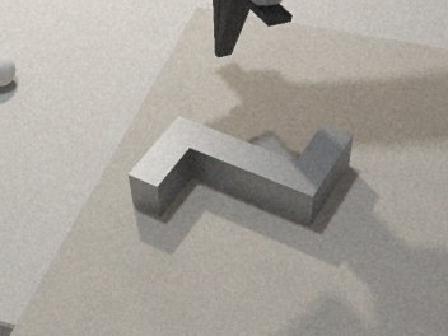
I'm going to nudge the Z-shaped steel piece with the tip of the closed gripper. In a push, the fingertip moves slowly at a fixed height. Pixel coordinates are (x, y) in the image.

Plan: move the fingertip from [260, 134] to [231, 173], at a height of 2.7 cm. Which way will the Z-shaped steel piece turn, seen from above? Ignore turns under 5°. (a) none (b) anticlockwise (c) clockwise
a
